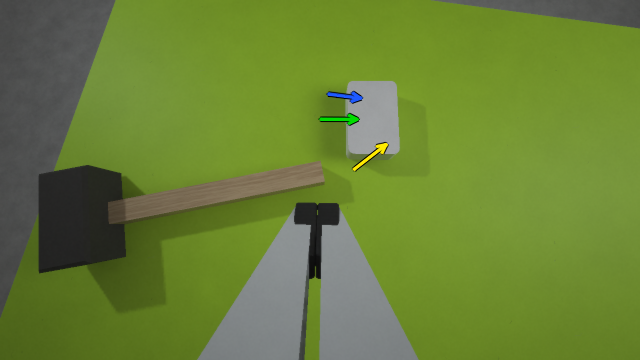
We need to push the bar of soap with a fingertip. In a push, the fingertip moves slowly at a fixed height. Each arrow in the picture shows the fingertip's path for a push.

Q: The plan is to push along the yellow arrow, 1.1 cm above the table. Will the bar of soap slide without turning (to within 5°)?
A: No.
